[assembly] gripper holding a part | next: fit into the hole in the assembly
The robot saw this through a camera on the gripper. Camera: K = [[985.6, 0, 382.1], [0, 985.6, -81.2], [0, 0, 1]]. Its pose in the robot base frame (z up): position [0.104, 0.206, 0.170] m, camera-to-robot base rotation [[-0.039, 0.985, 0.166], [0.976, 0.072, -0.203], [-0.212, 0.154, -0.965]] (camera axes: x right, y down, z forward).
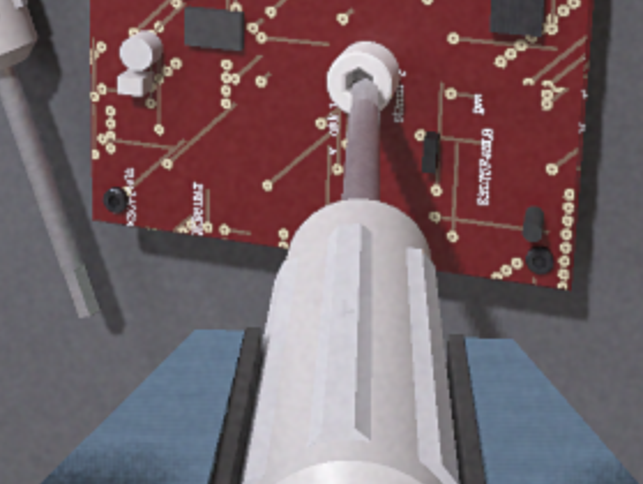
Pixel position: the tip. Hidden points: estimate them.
[365, 91]

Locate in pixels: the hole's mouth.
[358, 85]

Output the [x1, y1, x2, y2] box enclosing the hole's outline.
[345, 70, 372, 100]

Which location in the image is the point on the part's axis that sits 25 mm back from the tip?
[363, 154]

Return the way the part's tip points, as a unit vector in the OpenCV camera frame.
[-0.01, -0.17, 0.99]

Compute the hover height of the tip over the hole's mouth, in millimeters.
1.7

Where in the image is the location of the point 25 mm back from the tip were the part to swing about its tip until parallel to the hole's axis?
[322, 151]

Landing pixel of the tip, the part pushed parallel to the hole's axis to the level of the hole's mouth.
[367, 87]

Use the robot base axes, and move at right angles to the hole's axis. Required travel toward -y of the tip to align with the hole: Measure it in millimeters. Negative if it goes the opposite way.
1.4

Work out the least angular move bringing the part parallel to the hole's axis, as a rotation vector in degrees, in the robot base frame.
[13, 0, 0]

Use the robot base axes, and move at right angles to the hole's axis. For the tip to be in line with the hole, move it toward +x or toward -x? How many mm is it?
0.3 mm -x

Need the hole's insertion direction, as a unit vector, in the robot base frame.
[0.00, 0.00, -1.00]

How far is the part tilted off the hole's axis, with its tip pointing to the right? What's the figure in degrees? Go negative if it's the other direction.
-13

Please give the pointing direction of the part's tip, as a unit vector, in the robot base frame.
[0.00, -0.22, -0.98]

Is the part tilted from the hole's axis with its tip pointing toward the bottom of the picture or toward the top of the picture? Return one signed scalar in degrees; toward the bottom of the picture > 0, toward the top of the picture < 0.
0

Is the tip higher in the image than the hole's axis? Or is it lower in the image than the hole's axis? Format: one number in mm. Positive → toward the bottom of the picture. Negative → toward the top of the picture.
0.3
